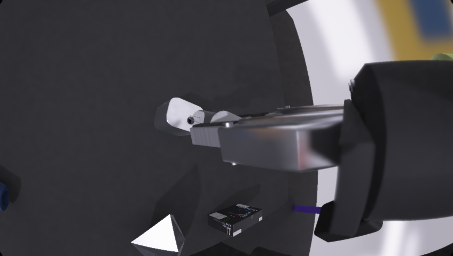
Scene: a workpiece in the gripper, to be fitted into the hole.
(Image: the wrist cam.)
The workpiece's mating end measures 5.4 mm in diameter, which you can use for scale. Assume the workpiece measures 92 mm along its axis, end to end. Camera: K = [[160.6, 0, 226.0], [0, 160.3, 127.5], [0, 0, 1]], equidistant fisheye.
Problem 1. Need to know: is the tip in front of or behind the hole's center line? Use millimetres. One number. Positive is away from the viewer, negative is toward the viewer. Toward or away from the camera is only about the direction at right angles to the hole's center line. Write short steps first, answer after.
Tip at (190,117), hole at (191,120)
Gap along the axis ≈ 10.6 mm
Pushed straight in, it lands at (185,118)
Its miss has a component of 5.2 px toward the viewer
Scale that way ≈ 0.69 px/mm
Offset = 5.2 / 0.69 = 7.5 mm
Answer: -7.5

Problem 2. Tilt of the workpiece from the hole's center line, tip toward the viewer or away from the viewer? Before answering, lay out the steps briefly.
Tip at (190,117)
30 mm back along its center line: (203,121)
If it were straight, that would be at (206,112)
The difference has a component of 4.9 px toward the viewer
At about 0.79 px/mm, that's 4.9 / 0.79 = 6.2 mm
Its back end leans asin(6.2 / 30) = 12° that way, so its tip points away from the viewer
Answer: away

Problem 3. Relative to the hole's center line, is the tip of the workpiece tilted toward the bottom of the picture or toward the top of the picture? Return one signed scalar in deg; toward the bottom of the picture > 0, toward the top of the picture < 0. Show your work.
Tip at (190,117)
30 mm back along its center line: (203,121)
If it were straight, that would be at (206,112)
The difference has a component of 7.9 px toward the bottom of the picture
At about 1.02 px/mm, that's 7.9 / 1.02 = 7.7 mm
Its back end leans asin(7.7 / 30) = 15° that way, so its tip points toward the top of the picture
Answer: -15

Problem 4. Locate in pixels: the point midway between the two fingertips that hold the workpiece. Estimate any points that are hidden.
(216,128)

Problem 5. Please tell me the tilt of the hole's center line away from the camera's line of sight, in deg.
34

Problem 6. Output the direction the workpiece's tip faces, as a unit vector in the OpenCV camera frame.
[-0.60, -0.19, 0.77]
